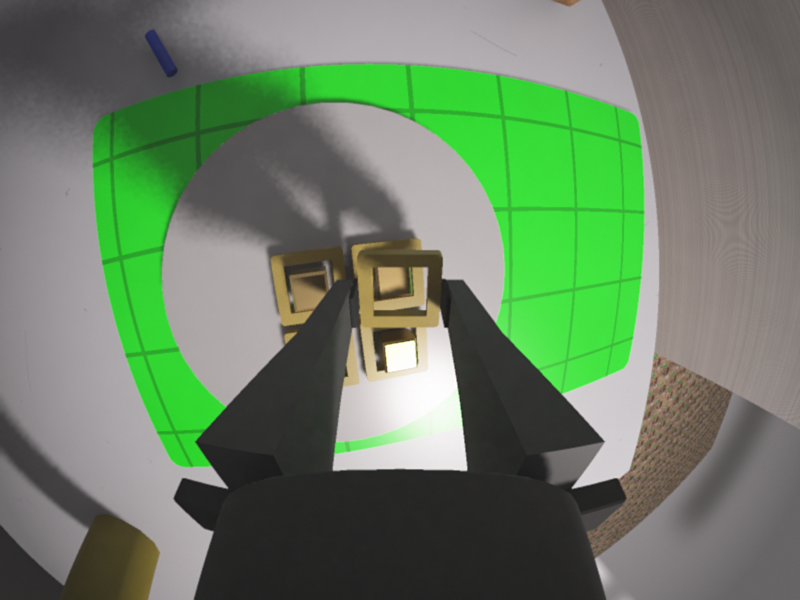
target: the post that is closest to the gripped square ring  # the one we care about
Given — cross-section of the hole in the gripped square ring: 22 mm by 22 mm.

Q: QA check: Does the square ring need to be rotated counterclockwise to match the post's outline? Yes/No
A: Yes
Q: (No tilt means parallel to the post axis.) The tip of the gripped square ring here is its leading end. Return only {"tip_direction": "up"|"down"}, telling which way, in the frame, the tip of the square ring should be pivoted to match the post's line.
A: {"tip_direction": "down"}
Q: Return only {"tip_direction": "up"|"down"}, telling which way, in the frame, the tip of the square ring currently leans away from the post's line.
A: {"tip_direction": "up"}
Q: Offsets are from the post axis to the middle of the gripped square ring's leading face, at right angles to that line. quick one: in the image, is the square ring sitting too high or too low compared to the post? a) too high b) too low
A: b
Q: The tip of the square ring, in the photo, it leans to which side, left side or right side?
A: right
